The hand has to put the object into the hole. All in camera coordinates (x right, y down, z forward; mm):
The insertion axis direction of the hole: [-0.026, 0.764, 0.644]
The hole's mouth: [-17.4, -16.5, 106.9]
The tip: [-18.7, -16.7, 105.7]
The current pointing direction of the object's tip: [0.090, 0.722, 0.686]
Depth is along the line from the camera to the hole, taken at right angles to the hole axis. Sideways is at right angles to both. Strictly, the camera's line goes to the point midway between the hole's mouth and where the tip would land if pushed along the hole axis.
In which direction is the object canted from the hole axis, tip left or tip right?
right
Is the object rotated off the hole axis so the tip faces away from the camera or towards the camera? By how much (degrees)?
away, 2.2°
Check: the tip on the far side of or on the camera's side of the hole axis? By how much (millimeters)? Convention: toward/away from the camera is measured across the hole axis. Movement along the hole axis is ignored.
camera's side, 0.6 mm
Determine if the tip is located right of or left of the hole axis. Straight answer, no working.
left
